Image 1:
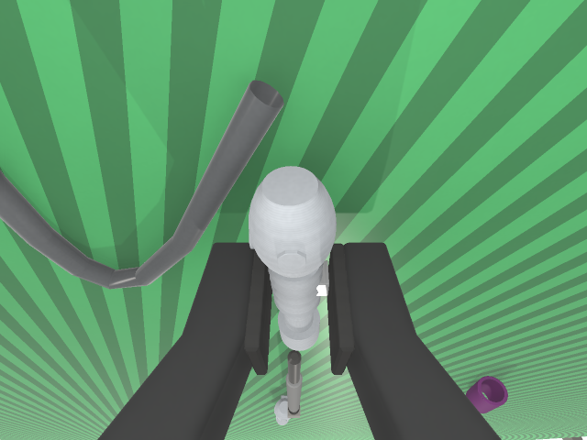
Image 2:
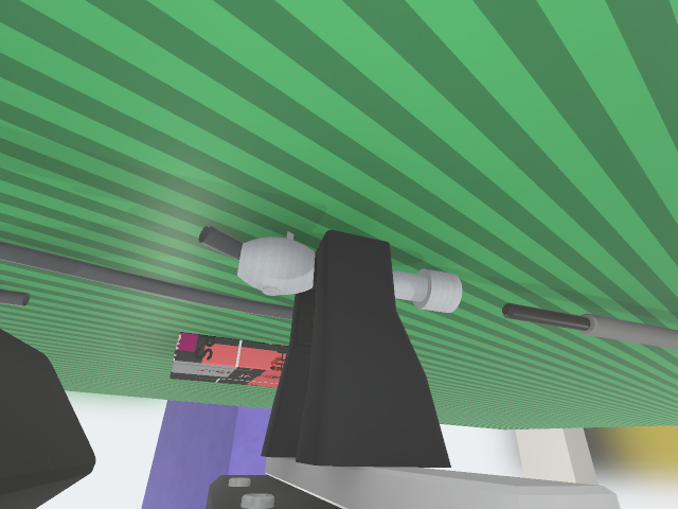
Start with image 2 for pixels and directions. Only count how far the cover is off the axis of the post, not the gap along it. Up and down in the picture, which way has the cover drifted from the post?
Up

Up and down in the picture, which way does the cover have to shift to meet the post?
Down

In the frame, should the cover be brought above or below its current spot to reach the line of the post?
Below

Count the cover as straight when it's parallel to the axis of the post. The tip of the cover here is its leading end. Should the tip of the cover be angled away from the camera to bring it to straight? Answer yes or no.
yes

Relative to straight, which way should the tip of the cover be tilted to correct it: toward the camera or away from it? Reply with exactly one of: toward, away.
away
